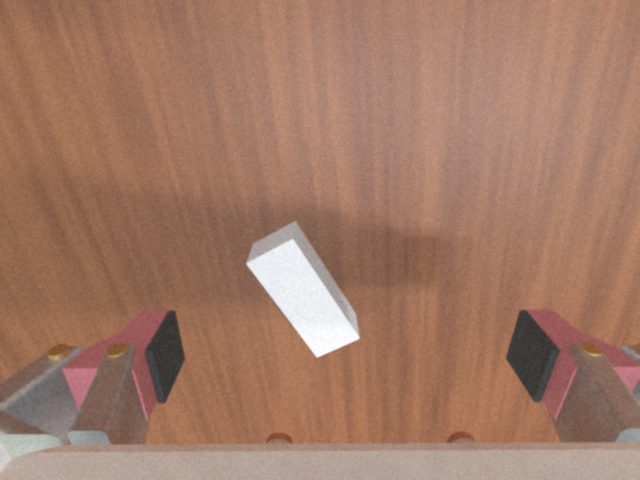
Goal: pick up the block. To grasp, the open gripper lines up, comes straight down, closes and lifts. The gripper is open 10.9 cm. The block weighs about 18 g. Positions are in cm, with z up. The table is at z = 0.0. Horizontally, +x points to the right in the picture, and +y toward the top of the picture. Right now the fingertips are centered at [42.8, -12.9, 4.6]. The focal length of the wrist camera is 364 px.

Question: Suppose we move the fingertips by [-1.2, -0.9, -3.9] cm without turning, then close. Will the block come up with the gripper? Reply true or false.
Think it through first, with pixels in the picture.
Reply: Open fingertips: [186, 291] and [435, 291]
Their height above the table: 0.7 cm
Way in: clear.
The fingers overlap it by 1.1 cm from their tips.
Width at the pads: 3.4 cm
Once gripped, the pads press on it head-on.
Weight: about 18 g
Center of mass: [306, 291], 0.2 cm horizontally from the middle of where it's gripped
The pads can hold that.
Answer: true
